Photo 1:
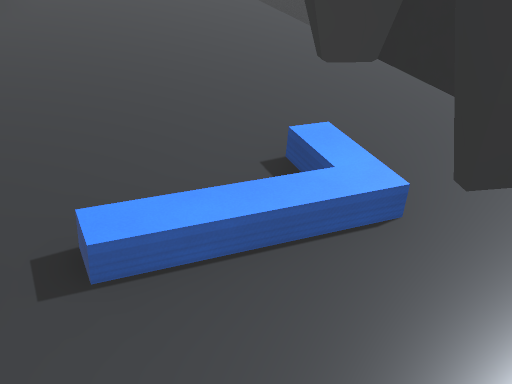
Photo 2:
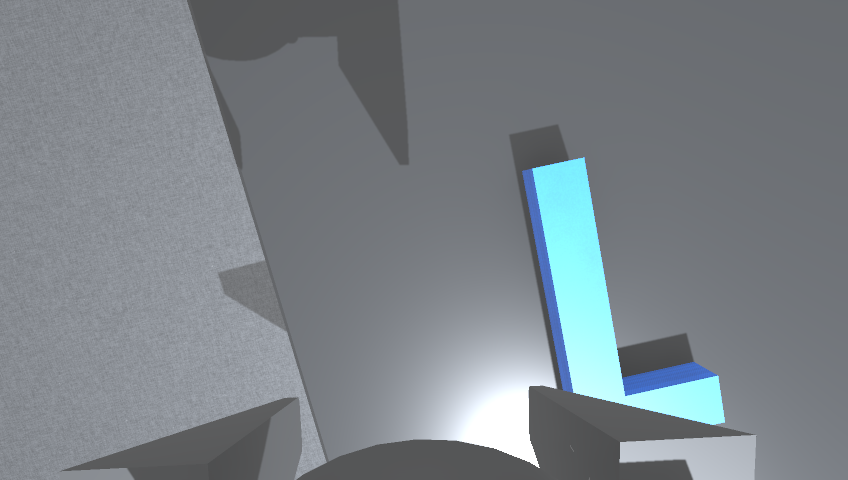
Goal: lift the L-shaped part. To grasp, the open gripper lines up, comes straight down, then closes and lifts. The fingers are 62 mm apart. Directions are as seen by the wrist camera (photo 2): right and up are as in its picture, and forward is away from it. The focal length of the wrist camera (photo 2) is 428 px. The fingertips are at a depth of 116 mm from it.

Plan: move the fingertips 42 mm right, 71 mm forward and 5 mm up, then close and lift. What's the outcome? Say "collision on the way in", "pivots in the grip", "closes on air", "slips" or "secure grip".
collision on the way in

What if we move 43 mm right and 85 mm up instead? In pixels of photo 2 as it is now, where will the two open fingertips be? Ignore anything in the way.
(459, 106) and (684, 100)

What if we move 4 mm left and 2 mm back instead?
(284, 426) and (517, 414)

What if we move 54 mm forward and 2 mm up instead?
(340, 358) and (495, 351)

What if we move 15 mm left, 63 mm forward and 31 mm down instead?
(309, 434) and (457, 426)
